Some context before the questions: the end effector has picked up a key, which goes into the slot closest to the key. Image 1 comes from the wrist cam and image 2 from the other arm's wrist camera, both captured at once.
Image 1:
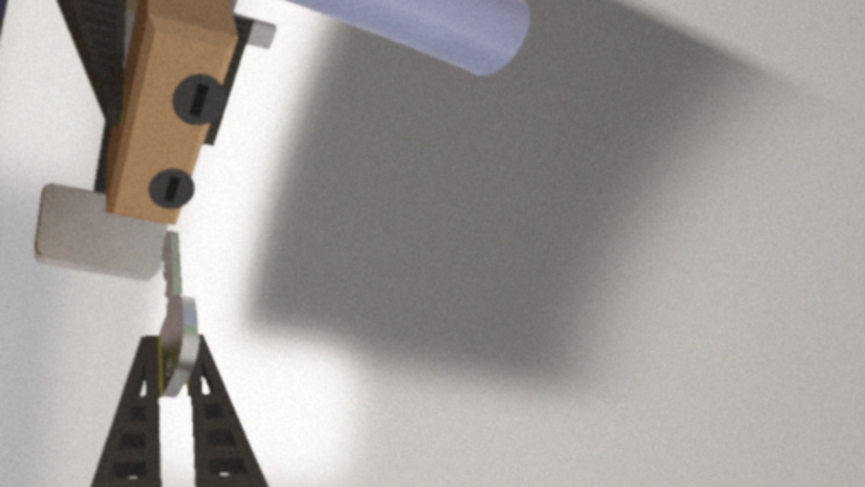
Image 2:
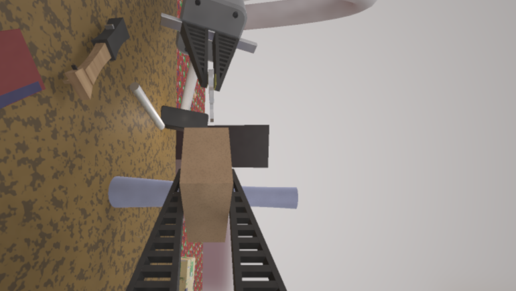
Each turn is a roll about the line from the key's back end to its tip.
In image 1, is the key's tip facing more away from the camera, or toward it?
away

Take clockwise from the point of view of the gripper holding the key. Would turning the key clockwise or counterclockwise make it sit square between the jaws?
counterclockwise

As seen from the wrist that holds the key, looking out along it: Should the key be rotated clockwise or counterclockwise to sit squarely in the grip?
counterclockwise

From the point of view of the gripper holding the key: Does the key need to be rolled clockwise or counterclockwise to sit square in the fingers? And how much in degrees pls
counterclockwise, 19.0°

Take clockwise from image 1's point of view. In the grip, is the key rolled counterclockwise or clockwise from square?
clockwise
